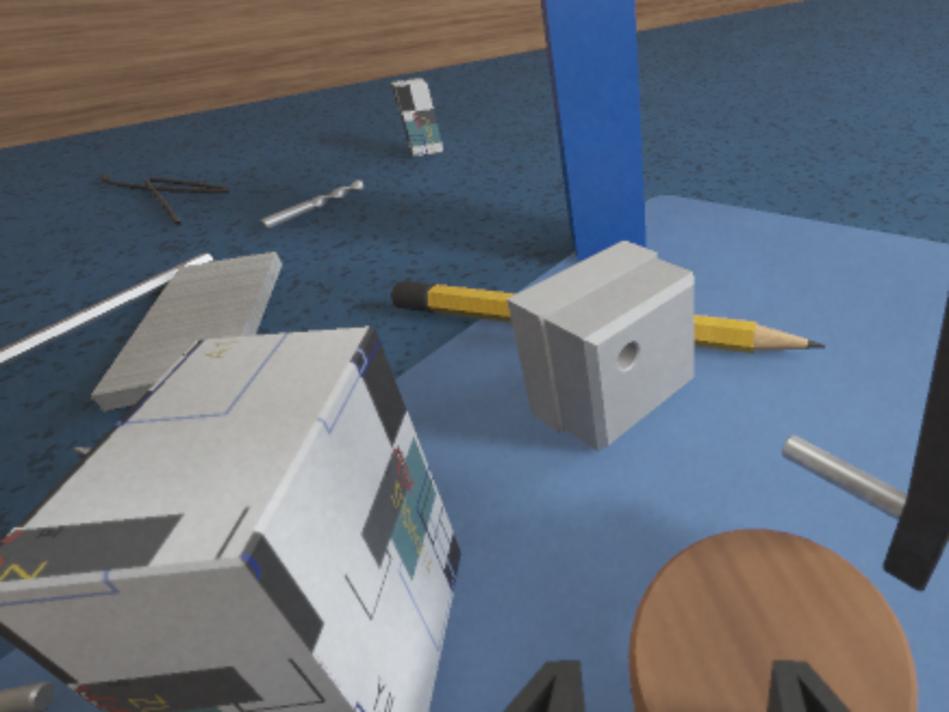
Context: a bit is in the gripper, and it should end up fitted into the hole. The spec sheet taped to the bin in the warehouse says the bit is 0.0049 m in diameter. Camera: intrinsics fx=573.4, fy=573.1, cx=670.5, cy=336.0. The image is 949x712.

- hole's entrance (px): [628, 356]
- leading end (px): [786, 445]
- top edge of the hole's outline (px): [635, 343]
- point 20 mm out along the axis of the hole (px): [695, 391]
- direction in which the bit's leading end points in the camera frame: [-0.77, -0.37, 0.52]

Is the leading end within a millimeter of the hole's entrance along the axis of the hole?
no
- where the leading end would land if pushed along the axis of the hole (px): [629, 362]
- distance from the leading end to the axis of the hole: 1.7 mm
